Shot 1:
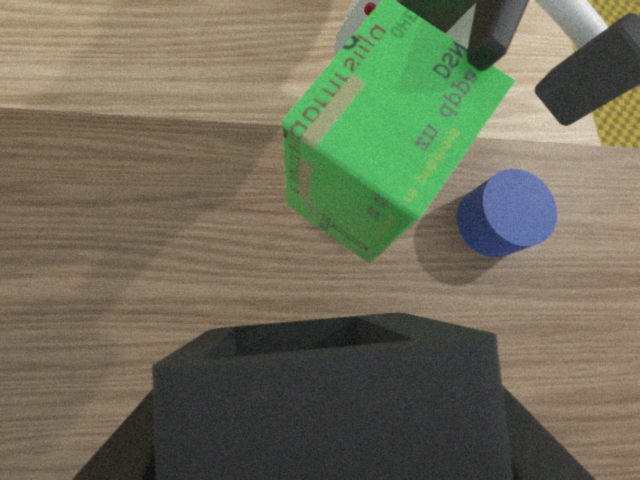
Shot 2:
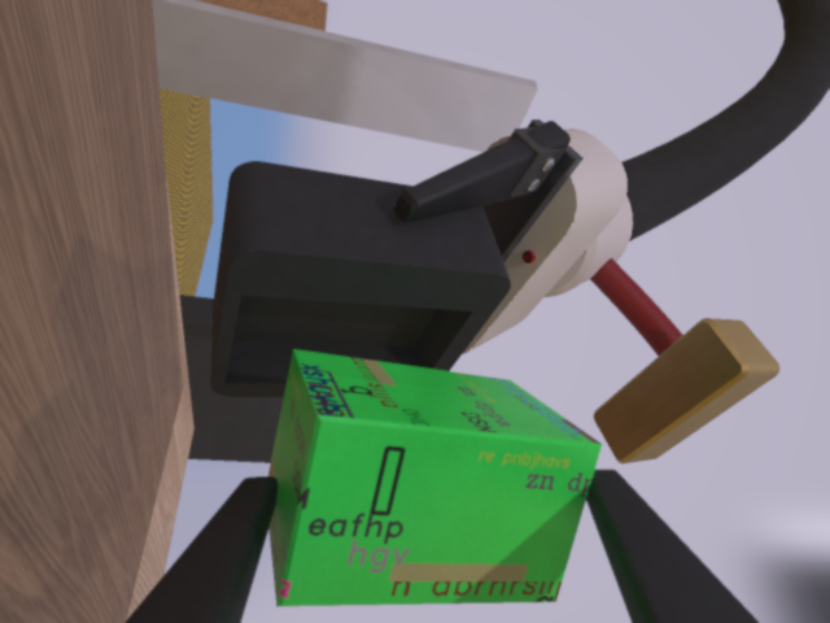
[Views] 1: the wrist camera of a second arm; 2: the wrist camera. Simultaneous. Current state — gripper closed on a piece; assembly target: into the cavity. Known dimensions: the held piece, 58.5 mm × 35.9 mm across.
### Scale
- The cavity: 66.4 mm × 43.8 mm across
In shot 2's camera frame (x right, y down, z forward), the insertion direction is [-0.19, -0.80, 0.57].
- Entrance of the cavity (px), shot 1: (301, 331)
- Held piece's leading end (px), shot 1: (335, 210)
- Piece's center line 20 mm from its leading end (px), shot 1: (375, 156)
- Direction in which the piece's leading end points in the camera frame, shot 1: [-0.59, 0.78, -0.21]
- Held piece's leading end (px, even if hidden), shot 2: (393, 430)
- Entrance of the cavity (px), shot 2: (346, 347)
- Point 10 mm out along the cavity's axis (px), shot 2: (350, 376)
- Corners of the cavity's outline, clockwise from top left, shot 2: (241, 295), (473, 311), (421, 385), (224, 383)
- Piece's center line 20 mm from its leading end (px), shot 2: (416, 467)
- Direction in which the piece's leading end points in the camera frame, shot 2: [-0.30, -0.21, 0.93]
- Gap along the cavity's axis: 32.9 mm
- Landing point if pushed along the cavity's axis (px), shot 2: (374, 327)
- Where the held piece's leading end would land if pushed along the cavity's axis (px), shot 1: (344, 330)
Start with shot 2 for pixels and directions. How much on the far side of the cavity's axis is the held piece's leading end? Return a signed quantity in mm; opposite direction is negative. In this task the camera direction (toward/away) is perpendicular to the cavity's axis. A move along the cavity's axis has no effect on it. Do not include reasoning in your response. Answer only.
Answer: -8.8
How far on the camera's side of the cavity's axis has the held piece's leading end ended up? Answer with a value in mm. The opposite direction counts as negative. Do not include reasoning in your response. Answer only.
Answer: 8.8
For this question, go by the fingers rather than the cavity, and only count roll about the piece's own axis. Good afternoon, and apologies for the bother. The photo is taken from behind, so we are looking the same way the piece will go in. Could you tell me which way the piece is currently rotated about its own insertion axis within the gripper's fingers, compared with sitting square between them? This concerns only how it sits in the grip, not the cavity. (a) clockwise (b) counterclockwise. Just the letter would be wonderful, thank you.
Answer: a
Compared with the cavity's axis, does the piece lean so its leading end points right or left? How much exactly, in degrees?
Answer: 10° left
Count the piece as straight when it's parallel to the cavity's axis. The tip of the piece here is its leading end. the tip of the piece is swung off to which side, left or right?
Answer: left
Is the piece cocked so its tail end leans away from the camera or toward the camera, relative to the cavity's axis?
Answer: Toward
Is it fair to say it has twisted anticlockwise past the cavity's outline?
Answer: No
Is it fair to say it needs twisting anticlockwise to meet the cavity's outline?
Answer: Yes
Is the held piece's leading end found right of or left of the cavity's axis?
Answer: Right
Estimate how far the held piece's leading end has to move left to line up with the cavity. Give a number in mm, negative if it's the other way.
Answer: 9.1
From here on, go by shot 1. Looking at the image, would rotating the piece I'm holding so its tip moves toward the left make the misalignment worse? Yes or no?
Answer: Yes
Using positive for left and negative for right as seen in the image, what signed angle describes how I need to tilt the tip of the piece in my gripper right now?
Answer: -40°
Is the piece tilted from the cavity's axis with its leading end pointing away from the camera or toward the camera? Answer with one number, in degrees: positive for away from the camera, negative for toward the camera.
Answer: -10
